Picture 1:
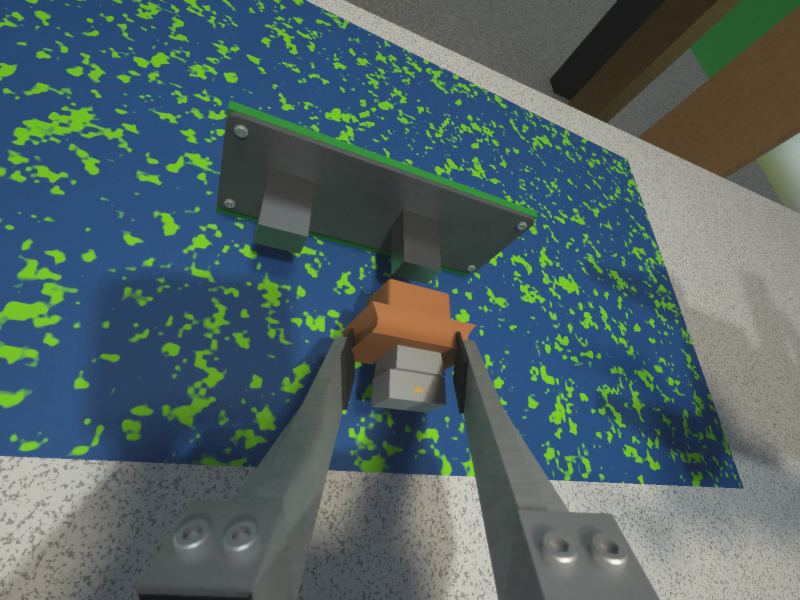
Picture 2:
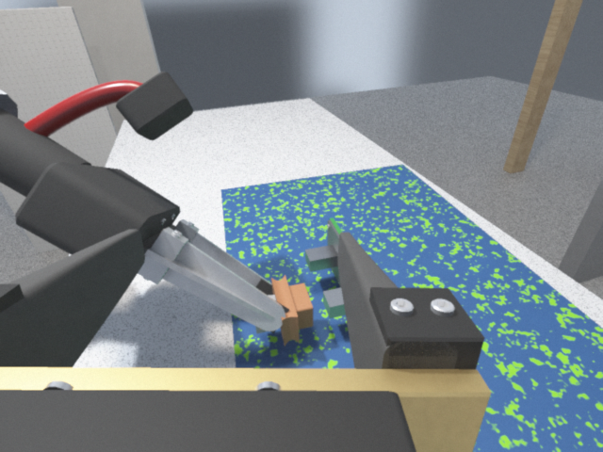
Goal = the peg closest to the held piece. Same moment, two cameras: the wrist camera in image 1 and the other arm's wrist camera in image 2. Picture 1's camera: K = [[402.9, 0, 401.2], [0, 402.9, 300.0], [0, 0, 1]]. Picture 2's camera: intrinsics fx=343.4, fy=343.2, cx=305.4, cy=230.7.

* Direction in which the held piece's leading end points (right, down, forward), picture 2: [0.97, -0.17, 0.19]
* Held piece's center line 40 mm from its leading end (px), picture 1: (408, 388)
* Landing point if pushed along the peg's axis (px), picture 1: (406, 270)

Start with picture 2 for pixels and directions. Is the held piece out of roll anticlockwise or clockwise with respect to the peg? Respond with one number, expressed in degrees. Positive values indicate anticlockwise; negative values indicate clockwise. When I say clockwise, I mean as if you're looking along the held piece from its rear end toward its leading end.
-2.3
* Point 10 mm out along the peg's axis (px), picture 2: (314, 307)
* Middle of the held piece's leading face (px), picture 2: (308, 304)
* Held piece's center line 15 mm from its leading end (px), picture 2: (291, 308)

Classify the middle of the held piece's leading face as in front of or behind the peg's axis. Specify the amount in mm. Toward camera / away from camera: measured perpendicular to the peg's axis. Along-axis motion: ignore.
Behind, 3 mm
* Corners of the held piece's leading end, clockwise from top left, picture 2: (304, 282), (313, 307), (313, 327), (304, 301)
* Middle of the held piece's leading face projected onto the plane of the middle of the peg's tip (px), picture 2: (324, 300)
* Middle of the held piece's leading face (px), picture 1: (407, 298)
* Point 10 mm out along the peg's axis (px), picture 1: (416, 292)

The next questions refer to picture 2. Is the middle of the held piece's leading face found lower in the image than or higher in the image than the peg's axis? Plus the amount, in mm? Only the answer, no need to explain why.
Higher, 4 mm
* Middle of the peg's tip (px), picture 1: (416, 273)
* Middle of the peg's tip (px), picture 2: (326, 304)

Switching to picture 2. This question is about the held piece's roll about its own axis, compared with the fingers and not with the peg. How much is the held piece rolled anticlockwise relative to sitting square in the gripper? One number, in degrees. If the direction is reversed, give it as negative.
-28.0

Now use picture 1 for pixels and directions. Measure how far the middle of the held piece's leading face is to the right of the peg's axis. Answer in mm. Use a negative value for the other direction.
-4
